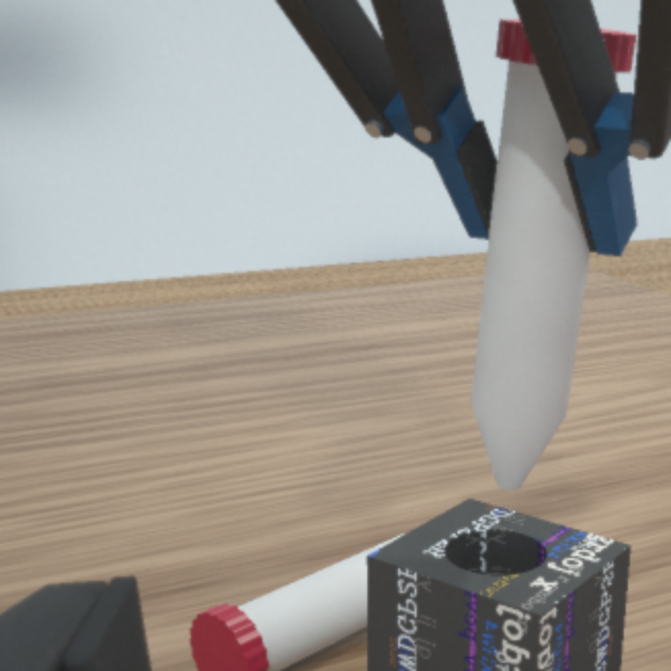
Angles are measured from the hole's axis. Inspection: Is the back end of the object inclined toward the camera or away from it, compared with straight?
The back end is inclined 2° toward the camera.
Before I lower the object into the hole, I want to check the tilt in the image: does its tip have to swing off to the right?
Yes
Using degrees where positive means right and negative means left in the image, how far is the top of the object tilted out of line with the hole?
5°
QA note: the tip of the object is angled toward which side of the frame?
Left
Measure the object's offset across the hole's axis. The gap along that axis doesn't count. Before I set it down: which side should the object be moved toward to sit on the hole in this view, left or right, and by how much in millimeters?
Left, 3.1 millimeters
